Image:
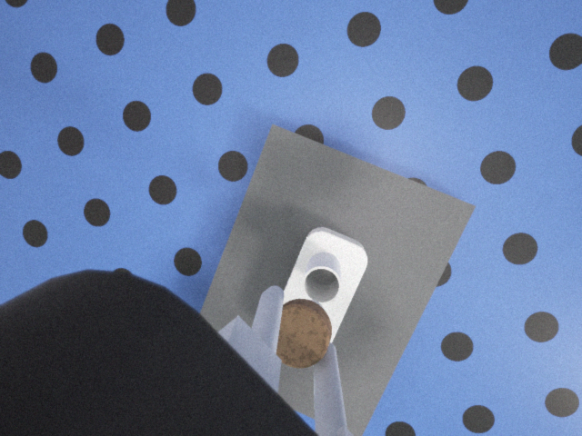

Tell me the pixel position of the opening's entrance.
[321, 285]
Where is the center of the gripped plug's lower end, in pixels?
[311, 314]
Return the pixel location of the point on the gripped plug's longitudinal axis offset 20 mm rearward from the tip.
[302, 327]
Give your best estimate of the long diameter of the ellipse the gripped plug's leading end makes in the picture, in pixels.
31 px
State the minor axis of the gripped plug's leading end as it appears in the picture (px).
29 px
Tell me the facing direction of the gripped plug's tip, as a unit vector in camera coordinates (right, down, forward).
[0.23, -0.01, 0.97]
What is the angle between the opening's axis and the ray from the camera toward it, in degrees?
18 degrees
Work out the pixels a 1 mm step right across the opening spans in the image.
1.9
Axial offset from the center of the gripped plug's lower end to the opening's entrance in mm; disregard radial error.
24.2 mm
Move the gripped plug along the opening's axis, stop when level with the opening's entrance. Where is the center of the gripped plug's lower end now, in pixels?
[314, 297]
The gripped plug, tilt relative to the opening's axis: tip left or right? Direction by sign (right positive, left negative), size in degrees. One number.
7
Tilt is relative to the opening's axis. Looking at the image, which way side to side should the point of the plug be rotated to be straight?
Left
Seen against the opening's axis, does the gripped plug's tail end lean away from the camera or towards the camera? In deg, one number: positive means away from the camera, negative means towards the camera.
-5
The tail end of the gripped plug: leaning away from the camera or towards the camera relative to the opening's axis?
Towards
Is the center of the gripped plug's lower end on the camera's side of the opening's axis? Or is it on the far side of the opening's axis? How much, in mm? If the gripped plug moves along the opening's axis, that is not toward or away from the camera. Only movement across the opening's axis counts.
Far side, 7.1 mm
